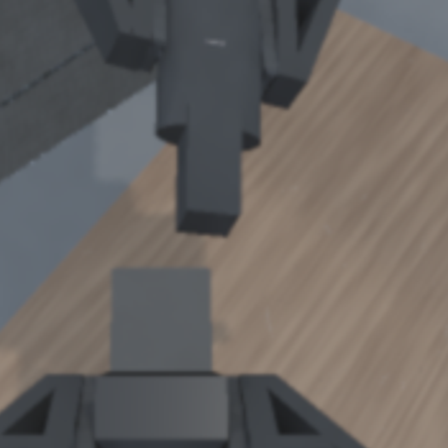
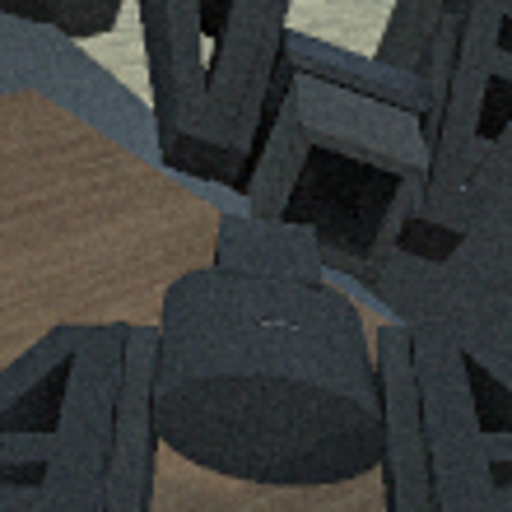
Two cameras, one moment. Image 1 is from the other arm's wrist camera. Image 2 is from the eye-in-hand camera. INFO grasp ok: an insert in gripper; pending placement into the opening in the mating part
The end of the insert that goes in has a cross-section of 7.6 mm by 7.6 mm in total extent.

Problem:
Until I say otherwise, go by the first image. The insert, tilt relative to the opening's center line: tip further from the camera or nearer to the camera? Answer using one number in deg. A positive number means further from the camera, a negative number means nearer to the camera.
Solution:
5
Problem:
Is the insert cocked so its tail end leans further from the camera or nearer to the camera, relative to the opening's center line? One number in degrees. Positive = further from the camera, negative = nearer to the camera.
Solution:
-5
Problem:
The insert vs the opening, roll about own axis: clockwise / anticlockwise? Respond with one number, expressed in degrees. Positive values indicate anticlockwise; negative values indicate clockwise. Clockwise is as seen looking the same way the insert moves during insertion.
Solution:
11
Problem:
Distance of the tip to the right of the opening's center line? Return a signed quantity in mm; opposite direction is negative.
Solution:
6
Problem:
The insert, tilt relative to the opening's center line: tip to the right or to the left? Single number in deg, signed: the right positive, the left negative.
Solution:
-1
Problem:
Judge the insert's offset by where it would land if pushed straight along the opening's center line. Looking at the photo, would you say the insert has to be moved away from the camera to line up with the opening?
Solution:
No
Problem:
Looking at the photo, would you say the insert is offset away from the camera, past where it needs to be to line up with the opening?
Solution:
Yes
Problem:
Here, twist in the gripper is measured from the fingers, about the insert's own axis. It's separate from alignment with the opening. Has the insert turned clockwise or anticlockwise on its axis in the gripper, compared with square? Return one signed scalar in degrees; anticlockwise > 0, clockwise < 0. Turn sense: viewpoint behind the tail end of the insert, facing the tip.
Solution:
-10
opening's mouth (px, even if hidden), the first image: [161, 289]
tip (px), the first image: [207, 224]
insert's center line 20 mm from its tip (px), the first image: [209, 97]
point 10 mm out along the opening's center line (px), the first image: [161, 222]
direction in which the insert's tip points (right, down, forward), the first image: [-0.02, 0.94, -0.33]
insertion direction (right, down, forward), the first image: [0.00, 0.91, -0.42]
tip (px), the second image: [259, 262]
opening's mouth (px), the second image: [339, 203]
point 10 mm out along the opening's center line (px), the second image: [344, 246]
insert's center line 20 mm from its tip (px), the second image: [264, 342]
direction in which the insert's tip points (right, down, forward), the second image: [-0.03, -0.30, 0.95]
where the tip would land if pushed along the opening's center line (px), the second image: [258, 211]
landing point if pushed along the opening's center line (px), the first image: [209, 300]
